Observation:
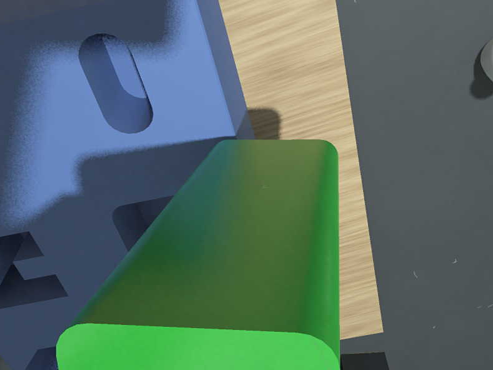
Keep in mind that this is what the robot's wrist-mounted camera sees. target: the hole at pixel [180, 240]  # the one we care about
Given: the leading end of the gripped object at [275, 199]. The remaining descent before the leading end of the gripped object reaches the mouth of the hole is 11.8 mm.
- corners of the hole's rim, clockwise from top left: [106, 208], [219, 186], [246, 268], [145, 287]
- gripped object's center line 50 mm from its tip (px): [248, 290]
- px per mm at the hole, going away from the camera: 2.2
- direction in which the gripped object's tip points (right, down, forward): [0.12, -0.28, 0.95]
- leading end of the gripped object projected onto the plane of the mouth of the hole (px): [273, 176]
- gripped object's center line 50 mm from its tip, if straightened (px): [287, 341]
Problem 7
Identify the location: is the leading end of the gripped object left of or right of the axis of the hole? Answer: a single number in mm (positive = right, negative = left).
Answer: 30
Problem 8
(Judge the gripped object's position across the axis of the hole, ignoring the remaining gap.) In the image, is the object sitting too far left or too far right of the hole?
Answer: Right
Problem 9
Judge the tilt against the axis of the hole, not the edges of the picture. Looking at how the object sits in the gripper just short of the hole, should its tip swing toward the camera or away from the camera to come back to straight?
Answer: Its tip should swing 15° toward the camera.
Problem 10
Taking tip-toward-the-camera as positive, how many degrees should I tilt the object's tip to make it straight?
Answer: 15 degrees
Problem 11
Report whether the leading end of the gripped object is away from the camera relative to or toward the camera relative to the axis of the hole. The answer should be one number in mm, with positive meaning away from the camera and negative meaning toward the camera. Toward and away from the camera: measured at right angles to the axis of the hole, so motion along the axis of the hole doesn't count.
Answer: -28
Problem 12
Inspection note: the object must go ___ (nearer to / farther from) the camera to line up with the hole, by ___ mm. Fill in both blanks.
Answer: Farther from, 28 mm
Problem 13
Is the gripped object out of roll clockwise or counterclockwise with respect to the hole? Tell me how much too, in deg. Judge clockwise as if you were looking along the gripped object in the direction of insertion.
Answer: clockwise, 9°
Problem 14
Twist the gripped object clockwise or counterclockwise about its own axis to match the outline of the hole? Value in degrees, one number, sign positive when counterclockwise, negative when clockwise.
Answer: 9
